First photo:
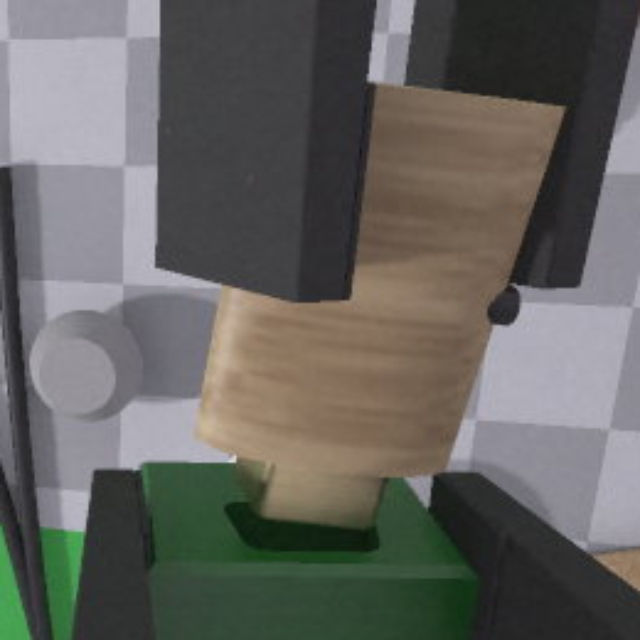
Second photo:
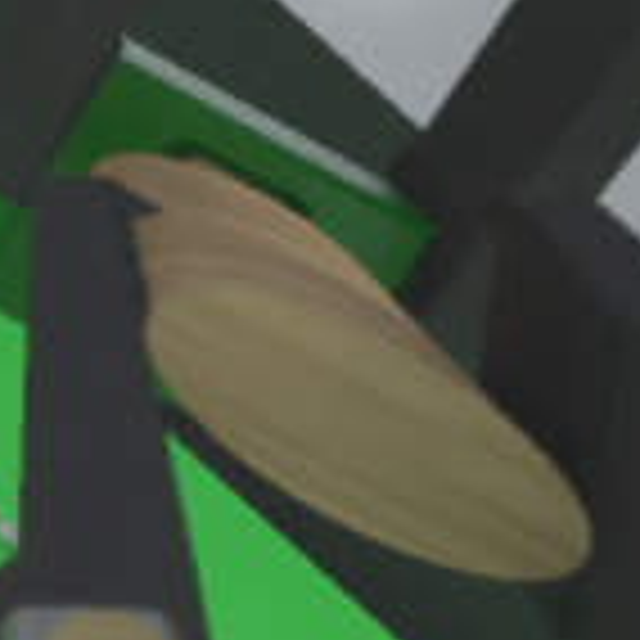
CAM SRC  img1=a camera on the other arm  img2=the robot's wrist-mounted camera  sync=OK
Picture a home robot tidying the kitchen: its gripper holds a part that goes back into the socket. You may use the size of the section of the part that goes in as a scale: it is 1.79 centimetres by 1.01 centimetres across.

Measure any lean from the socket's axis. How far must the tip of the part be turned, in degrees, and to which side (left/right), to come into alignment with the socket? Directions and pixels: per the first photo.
7.0 degrees, right
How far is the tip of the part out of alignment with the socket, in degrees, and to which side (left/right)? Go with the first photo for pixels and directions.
7.0 degrees, left
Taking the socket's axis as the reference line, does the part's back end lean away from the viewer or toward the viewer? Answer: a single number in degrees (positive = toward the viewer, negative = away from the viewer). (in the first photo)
+1.4
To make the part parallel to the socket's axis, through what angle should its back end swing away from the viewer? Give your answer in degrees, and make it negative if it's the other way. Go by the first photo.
+1.4
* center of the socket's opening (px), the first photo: (304, 525)
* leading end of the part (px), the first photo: (306, 502)
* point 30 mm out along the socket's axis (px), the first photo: (329, 296)
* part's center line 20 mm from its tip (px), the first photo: (344, 356)
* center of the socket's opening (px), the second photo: (218, 221)
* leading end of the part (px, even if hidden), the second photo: (226, 233)
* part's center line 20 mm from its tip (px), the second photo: (269, 295)
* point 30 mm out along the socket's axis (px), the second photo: (309, 354)
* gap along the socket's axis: 3.3 mm
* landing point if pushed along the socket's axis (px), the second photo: (218, 221)
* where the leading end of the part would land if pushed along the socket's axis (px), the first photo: (304, 525)
